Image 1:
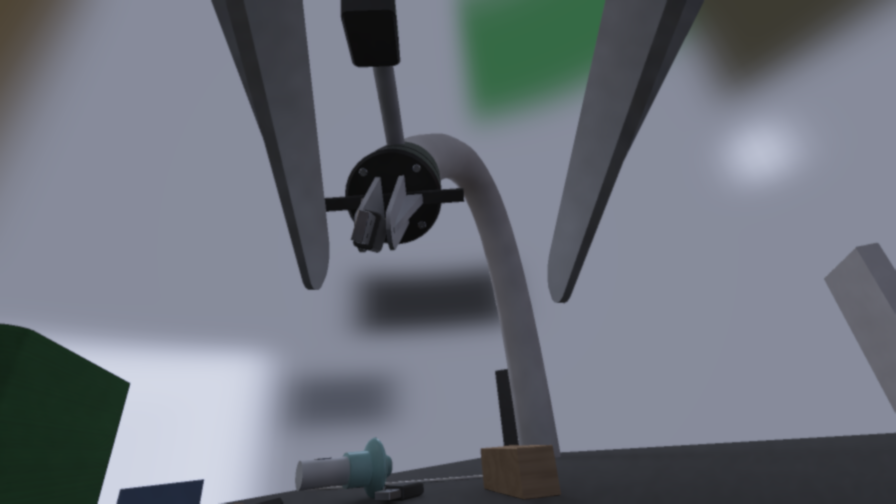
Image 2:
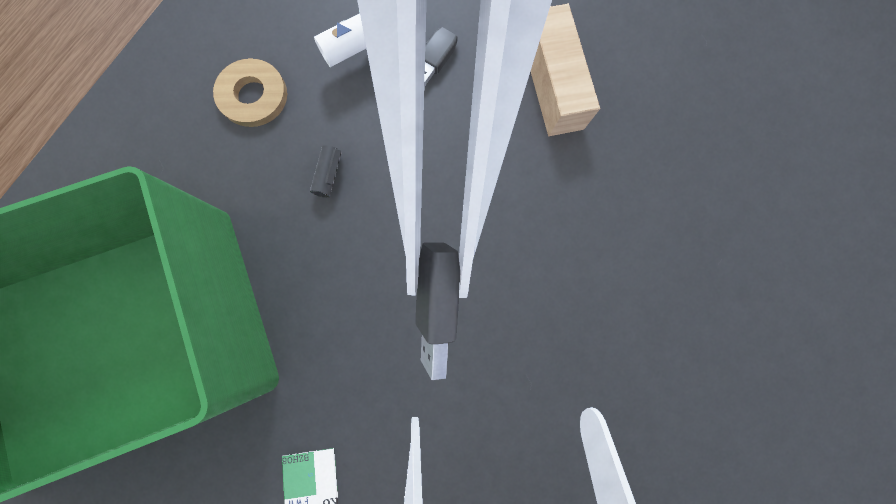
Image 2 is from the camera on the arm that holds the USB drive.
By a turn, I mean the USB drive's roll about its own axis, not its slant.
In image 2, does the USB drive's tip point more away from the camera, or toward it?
Away
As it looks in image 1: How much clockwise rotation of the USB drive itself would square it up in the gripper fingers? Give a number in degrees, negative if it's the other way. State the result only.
-19
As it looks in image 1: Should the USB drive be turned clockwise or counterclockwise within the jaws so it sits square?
Counterclockwise
